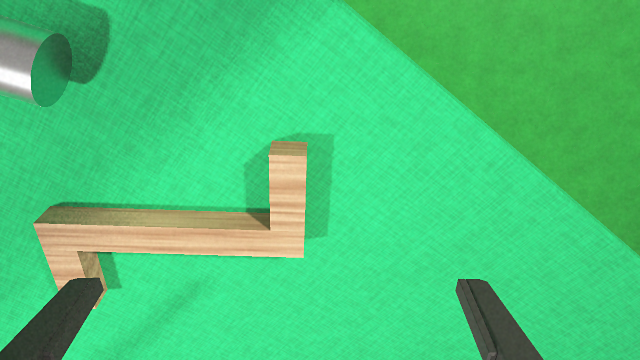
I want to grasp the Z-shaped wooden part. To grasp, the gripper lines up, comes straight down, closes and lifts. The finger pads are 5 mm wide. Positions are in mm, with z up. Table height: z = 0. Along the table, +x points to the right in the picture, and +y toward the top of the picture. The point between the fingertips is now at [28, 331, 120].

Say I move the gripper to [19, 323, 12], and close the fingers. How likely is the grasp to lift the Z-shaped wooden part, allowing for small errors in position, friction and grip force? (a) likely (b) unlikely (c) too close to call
c
